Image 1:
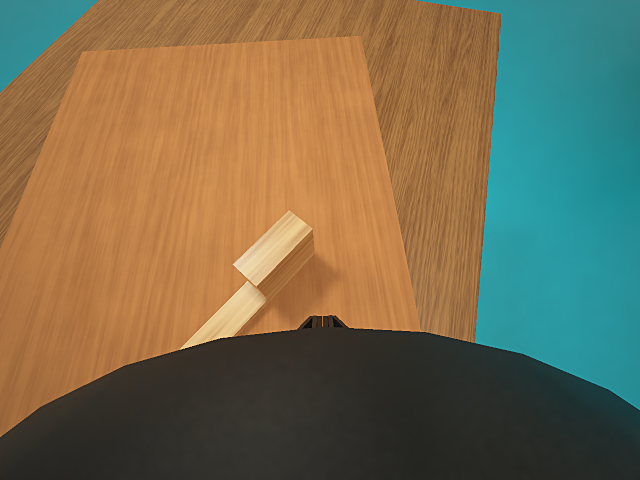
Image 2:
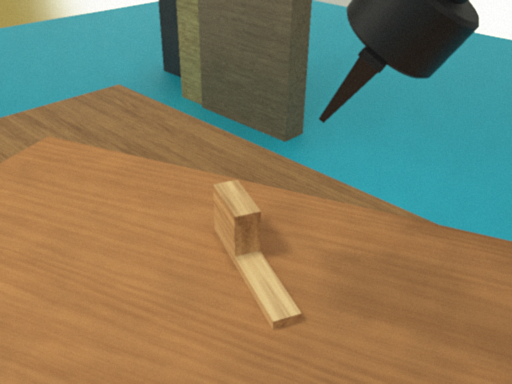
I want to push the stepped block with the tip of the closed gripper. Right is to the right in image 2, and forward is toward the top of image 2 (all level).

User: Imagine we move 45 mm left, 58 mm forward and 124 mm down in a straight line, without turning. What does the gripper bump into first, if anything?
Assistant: Nothing
